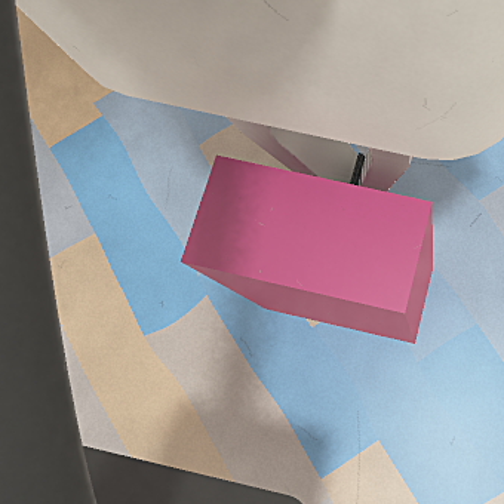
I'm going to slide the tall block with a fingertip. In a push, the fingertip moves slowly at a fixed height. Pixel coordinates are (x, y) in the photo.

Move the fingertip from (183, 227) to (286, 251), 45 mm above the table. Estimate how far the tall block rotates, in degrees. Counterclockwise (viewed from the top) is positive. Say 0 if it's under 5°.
0
